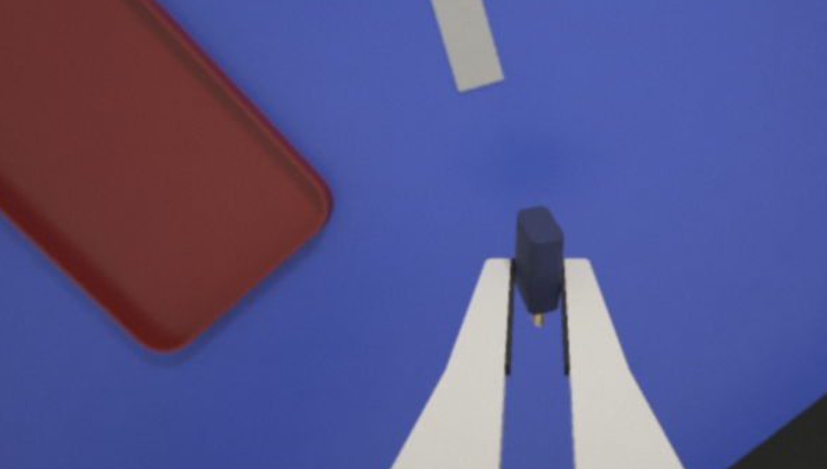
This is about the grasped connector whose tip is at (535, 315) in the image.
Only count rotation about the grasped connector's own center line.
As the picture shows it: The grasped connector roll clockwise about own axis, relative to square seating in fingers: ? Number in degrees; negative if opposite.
-20
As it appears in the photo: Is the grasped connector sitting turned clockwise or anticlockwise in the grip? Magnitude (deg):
anticlockwise, 20°
